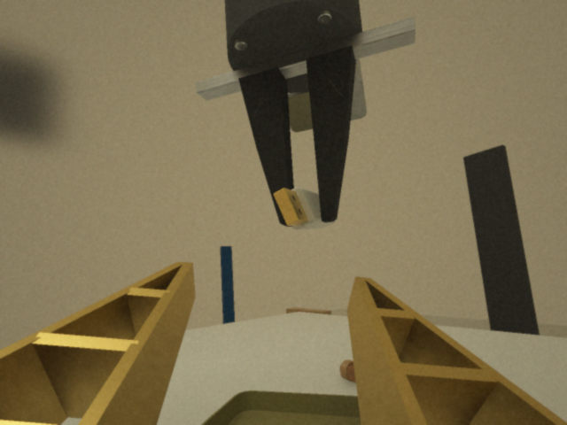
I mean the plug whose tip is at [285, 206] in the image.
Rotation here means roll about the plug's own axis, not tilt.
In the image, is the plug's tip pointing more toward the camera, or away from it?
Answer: toward

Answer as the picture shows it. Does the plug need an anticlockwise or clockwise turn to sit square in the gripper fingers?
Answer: clockwise
